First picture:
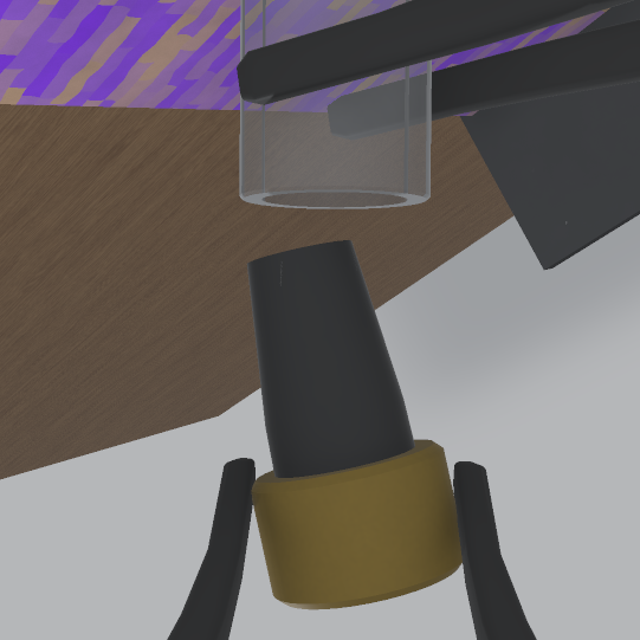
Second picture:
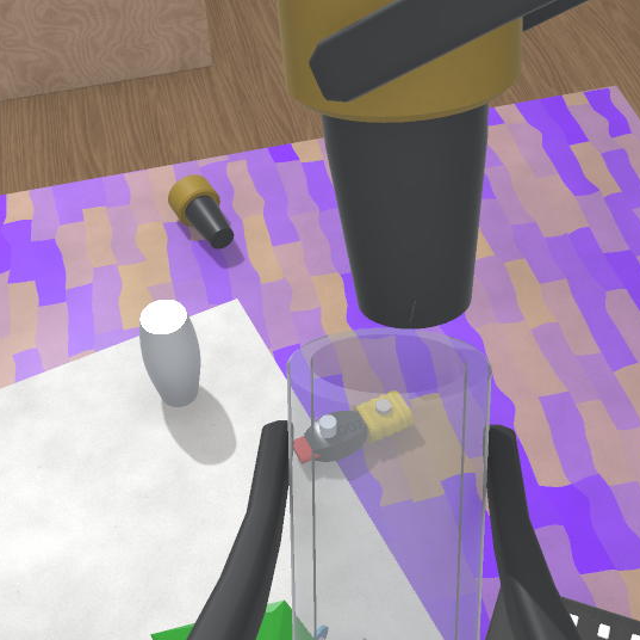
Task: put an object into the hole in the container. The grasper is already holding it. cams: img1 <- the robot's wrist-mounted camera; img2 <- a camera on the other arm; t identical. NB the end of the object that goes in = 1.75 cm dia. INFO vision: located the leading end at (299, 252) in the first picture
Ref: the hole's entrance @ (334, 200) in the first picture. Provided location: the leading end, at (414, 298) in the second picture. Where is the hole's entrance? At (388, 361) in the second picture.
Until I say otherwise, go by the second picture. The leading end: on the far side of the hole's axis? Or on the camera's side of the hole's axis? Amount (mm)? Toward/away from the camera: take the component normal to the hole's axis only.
Far side, 3.5 mm
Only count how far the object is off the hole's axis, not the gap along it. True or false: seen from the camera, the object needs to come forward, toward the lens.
True
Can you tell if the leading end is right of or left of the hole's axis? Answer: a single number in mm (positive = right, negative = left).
2.9
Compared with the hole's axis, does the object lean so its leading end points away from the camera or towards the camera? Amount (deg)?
Away, 12°
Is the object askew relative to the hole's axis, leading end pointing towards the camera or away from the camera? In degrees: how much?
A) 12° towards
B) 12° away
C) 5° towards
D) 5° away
B
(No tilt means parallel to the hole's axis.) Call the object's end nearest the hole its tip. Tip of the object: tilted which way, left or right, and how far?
4° to the right
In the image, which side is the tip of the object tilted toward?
Right
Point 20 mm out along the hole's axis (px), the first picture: (333, 359)
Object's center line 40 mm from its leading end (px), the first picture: (368, 566)
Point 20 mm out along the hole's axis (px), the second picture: (390, 193)
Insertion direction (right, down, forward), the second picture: [0.01, 0.94, 0.33]
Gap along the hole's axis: 6.7 mm
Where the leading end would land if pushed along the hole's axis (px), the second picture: (413, 351)
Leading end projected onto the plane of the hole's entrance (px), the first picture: (299, 198)
